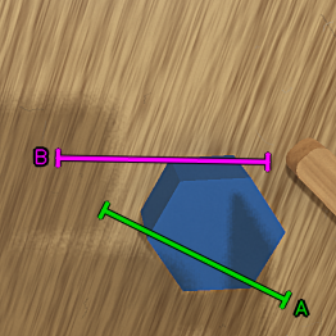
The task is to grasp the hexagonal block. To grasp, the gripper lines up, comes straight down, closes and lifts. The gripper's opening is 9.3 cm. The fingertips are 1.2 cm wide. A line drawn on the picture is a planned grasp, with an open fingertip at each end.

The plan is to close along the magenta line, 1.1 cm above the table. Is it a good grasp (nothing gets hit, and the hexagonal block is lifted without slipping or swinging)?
No
